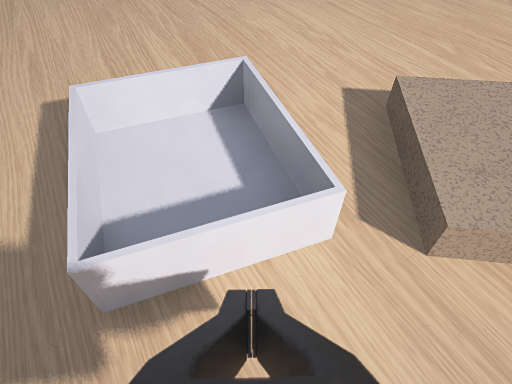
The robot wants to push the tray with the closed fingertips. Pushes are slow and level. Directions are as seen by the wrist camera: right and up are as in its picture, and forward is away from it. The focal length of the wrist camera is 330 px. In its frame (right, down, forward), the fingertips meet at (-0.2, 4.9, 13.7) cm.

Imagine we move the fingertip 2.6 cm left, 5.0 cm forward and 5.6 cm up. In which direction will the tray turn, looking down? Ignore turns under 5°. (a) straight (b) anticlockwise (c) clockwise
a
